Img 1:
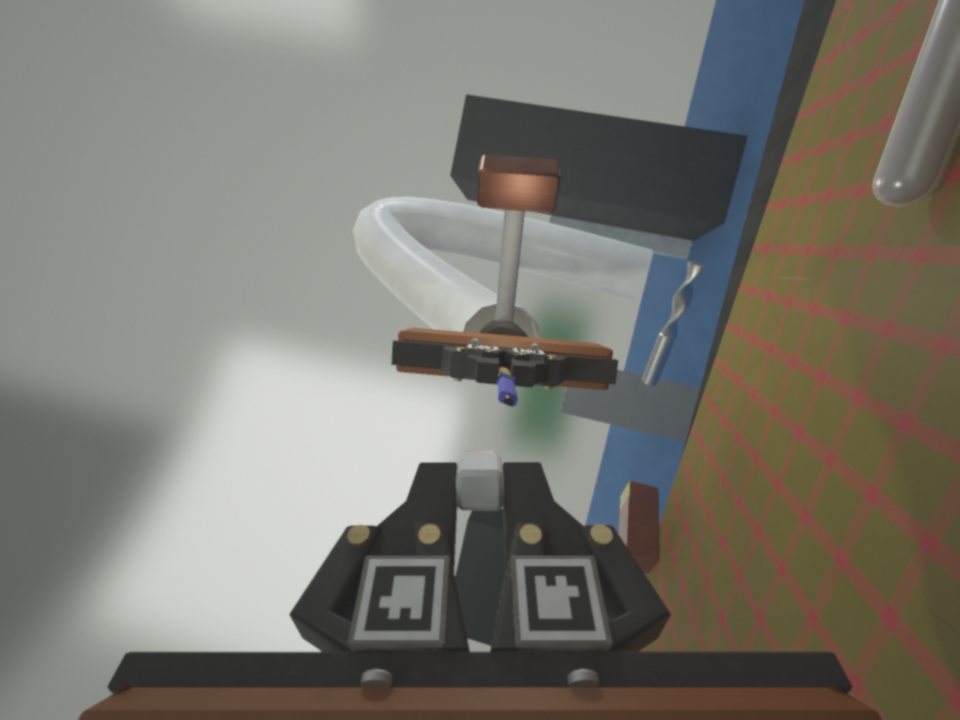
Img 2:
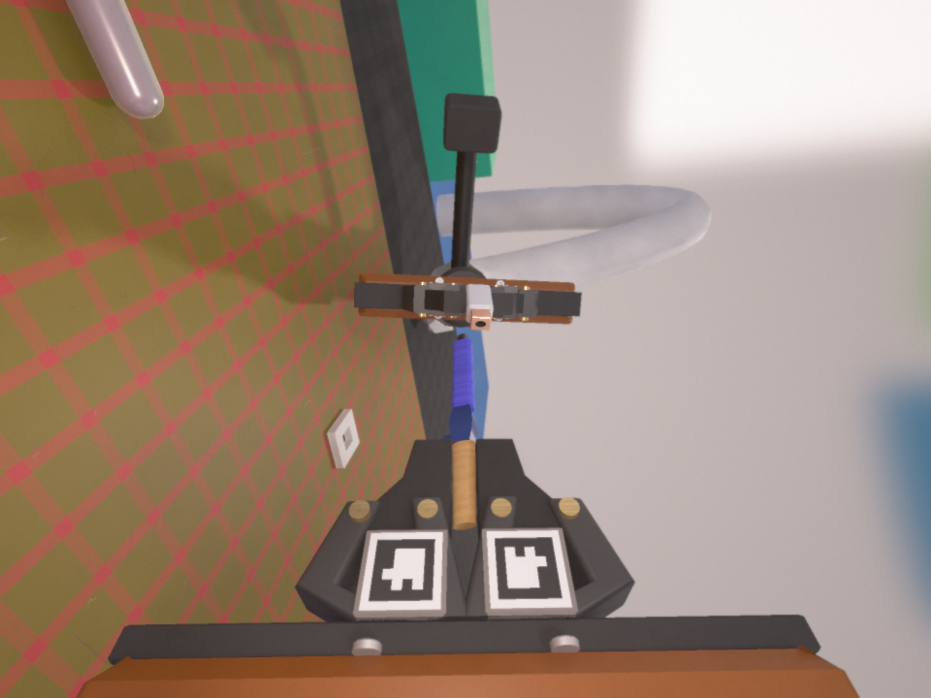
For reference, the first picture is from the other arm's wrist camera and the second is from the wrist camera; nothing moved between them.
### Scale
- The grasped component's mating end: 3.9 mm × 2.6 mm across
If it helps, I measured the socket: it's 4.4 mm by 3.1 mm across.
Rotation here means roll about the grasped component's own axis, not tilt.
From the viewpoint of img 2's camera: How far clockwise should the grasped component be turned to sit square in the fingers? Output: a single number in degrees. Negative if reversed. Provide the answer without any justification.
+17
